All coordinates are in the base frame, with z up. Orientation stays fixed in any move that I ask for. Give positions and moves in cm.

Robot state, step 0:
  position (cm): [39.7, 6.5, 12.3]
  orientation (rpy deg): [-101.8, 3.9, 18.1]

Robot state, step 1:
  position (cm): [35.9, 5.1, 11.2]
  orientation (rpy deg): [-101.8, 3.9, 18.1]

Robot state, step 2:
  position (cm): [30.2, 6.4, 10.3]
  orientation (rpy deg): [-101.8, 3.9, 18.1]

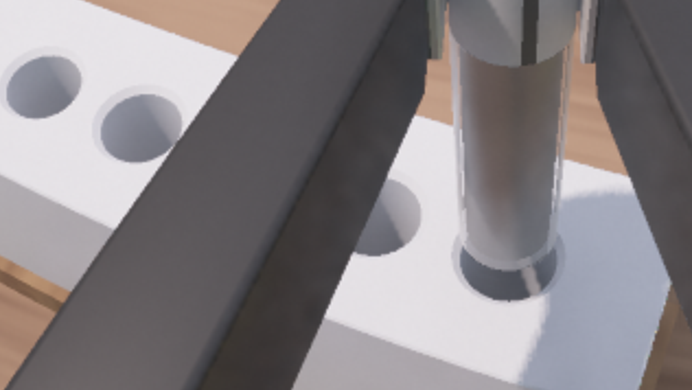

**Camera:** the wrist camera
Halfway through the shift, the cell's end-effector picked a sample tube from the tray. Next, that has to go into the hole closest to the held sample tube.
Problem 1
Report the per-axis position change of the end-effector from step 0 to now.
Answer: [-9.5, -0.1, -2.0]

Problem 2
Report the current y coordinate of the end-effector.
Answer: 6.4

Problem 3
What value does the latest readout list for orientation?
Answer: [-101.8, 3.9, 18.1]

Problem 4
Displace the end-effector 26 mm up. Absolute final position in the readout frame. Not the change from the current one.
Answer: [30.2, 6.4, 12.9]
